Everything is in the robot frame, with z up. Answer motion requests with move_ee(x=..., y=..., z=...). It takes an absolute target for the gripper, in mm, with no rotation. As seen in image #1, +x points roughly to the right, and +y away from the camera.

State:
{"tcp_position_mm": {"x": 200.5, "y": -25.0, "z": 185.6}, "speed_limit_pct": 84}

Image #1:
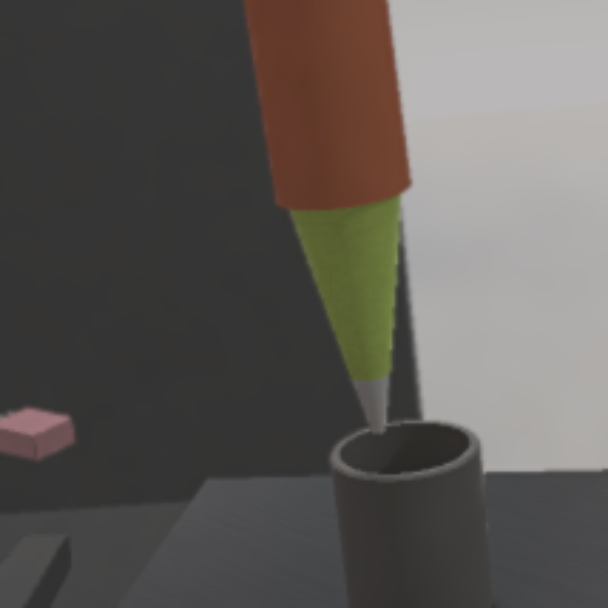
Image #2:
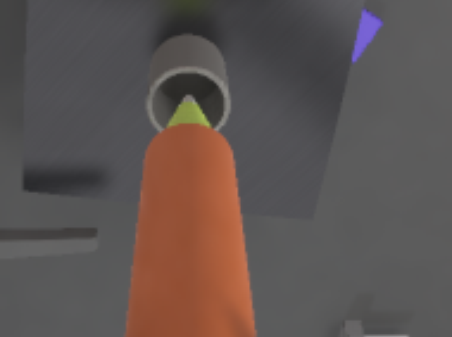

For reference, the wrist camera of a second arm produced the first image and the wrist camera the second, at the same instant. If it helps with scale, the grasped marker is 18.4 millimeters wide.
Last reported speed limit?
84%
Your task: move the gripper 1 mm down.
move_ee(x=200.5, y=-25.0, z=184.6)
